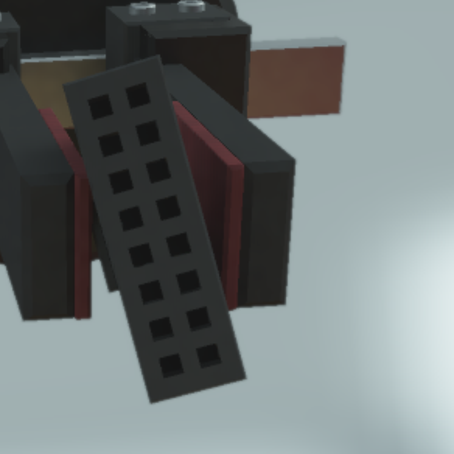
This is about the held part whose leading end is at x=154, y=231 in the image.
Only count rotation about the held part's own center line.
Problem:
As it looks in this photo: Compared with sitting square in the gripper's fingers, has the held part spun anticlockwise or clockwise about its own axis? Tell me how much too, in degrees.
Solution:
13° anticlockwise
